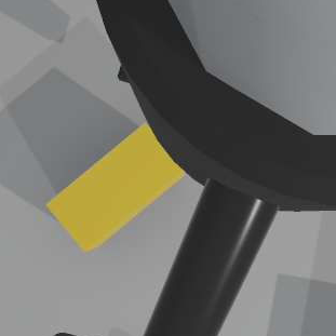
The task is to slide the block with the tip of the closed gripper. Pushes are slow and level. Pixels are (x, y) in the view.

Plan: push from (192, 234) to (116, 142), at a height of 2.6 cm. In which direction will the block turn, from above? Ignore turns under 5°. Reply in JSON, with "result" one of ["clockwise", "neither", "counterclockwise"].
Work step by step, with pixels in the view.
In the view, it goes mostly up.
The center of mass is at (119, 188).
The push's line passes right of the center of mass.
Pushing up, right of the center of mass, turns it counterclockwise.
Answer: {"result": "counterclockwise"}
